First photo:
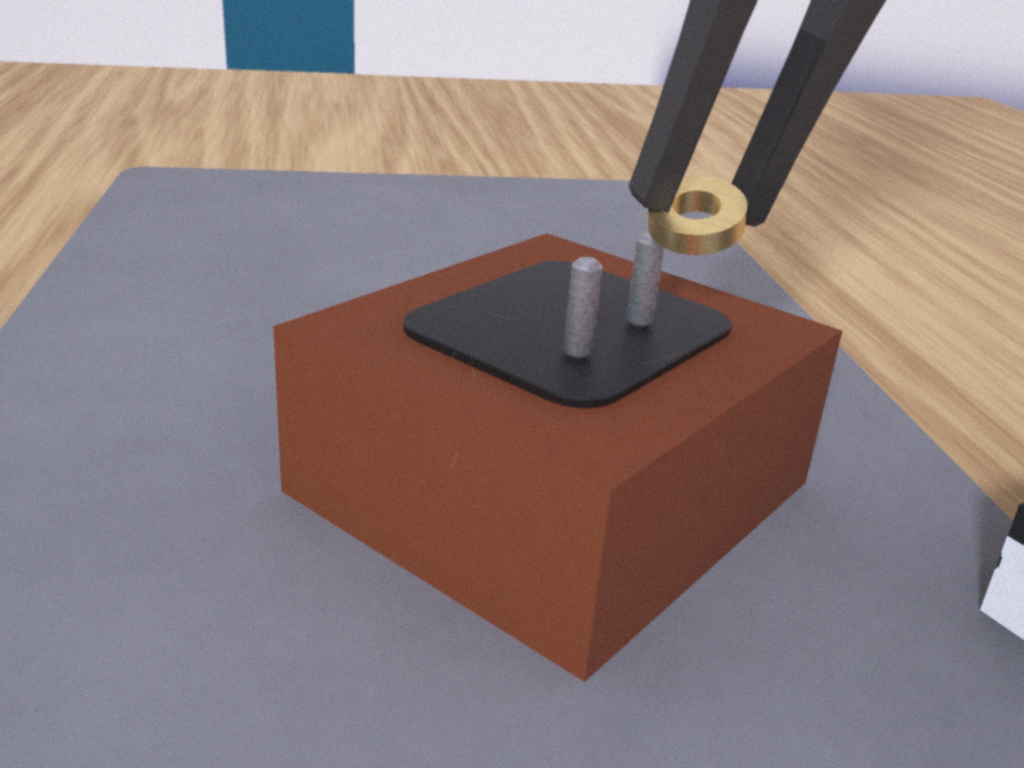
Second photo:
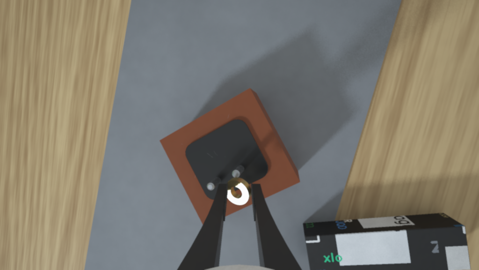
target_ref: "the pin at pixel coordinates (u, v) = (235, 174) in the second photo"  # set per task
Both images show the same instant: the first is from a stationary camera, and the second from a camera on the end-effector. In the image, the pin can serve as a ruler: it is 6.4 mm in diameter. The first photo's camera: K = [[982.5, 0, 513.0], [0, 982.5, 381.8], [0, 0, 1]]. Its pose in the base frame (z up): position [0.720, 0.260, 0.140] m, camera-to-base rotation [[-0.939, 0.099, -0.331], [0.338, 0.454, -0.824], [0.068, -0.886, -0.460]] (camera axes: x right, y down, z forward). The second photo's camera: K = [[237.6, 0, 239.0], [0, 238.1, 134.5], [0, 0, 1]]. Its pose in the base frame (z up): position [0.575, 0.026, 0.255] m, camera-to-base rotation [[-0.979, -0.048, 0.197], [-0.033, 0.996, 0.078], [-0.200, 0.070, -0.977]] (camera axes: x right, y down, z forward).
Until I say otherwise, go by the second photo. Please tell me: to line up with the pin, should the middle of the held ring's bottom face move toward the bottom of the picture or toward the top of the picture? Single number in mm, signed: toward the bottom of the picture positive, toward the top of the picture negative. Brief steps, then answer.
Leading end at (239, 189), pin at (235, 174)
Gap along the axis ≈ 5.4 mm
Pushed straight on, it lands at (240, 187)
Its miss has a component of 12.7 px toward the bottom of the picture
Scale that way ≈ 1.22 px/mm
Offset = 12.7 / 1.22 = 10.4 mm
=> -10.4

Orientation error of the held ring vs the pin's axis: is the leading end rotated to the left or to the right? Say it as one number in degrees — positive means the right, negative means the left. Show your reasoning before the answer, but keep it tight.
Leading end at (239, 189)
10 mm back along its center line: (233, 195)
If it were straight, that would be at (236, 193)
The difference has a component of 3.5 px to the left
At about 1.31 px/mm, that's 3.5 / 1.31 = 2.7 mm
Its rear end leans asin(2.7 / 10) = 16° that way, so its leading end points to the right
=> 16

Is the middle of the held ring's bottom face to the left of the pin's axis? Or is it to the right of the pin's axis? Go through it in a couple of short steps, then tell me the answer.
Leading end at (239, 189), pin at (235, 174)
Gap along the axis ≈ 5.4 mm
Pushed straight on, it lands at (240, 187)
Its miss has a component of 5.2 px to the right
Scale that way ≈ 1.21 px/mm
Offset = 5.2 / 1.21 = 4.3 mm
=> right

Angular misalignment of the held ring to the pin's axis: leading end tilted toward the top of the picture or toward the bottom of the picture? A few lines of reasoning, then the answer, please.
Leading end at (239, 189)
10 mm back along its center line: (233, 195)
If it were straight, that would be at (236, 193)
The difference has a component of 3.0 px toward the bottom of the picture
At about 1.31 px/mm, that's 3.0 / 1.31 = 2.3 mm
Its rear end leans asin(2.3 / 10) = 13° that way, so its leading end points toward the top of the picture
=> up
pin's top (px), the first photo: (651, 235)
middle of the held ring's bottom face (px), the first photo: (696, 225)
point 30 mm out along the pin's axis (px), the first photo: (670, 99)
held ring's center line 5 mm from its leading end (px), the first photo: (696, 206)
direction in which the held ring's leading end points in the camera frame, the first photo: [0.10, 0.70, 0.71]
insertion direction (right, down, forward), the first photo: [-0.07, 0.89, 0.46]
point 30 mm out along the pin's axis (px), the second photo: (226, 184)
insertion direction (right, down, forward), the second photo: [0.20, -0.07, 0.98]
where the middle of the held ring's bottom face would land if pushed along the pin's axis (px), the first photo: (692, 249)
